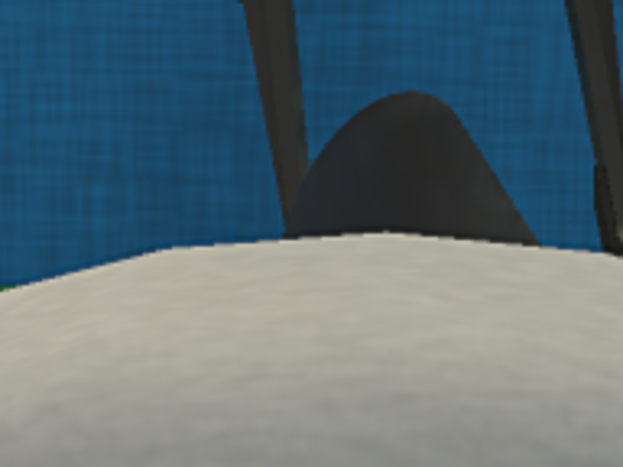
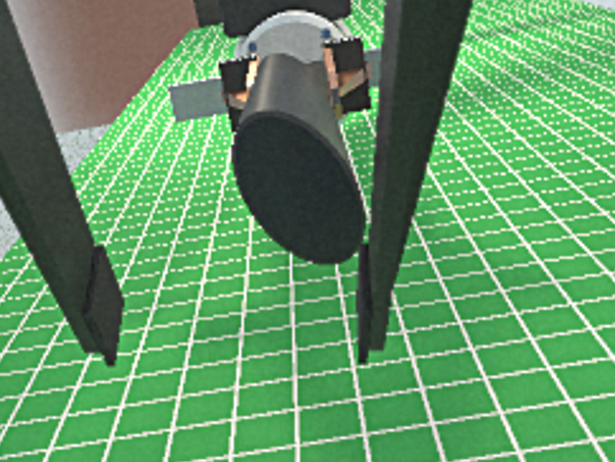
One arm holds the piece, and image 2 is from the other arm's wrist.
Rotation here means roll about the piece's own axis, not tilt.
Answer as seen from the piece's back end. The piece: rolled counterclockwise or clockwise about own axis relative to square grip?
clockwise
